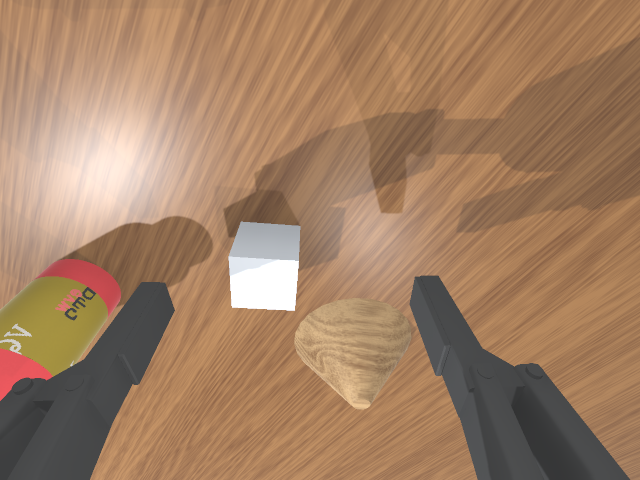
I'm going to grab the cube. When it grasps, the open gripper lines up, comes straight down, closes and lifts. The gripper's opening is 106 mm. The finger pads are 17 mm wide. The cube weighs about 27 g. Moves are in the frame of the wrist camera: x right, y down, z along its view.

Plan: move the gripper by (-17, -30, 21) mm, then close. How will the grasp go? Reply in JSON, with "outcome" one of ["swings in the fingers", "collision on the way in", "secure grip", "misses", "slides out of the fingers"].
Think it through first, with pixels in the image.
Open fingertips: (155, 228) and (366, 224)
Their height above the table: 6 mm
Way in: clear.
The fingers overlap it by 25 mm from their tips.
Width at the pads: 30 mm
Once gripped, the pads press on it head-on.
Weight: about 27 g
Center of mass: (267, 265), 14 mm horizontally from the middle of where it's gripped
The pads can hold that.
Answer: {"outcome": "secure grip"}

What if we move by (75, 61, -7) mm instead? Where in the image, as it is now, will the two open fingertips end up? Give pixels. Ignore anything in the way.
(343, 446) and (594, 437)

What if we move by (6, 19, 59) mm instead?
(223, 310) and (394, 306)

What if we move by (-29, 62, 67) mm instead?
(173, 374) and (337, 369)

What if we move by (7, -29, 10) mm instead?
(195, 230) and (420, 226)
